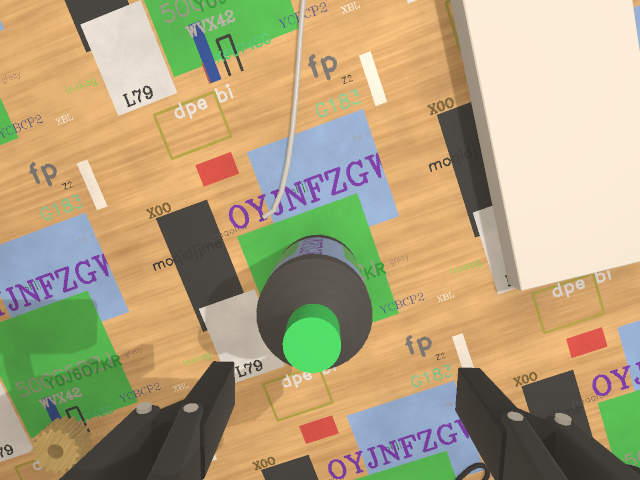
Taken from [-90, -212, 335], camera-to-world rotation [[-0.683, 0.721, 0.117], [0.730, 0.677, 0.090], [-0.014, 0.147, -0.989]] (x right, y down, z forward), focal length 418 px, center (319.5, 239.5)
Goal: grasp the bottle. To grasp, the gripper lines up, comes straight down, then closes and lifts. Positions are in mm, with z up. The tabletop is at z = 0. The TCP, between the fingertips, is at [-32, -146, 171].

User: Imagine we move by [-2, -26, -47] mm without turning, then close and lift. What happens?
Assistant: It's held firmly, and lifts cleanly.

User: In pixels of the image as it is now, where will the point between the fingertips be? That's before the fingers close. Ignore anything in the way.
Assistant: [308, 307]

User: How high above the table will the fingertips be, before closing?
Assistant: 123 mm

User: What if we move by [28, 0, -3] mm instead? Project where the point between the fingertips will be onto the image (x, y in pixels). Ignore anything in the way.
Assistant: [300, 427]

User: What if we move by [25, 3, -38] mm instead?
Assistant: [312, 386]

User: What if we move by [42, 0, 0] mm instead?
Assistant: [277, 453]

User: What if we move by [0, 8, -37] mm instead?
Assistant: [353, 360]

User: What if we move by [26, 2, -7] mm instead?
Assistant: [307, 423]

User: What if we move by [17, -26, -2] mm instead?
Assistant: [272, 372]
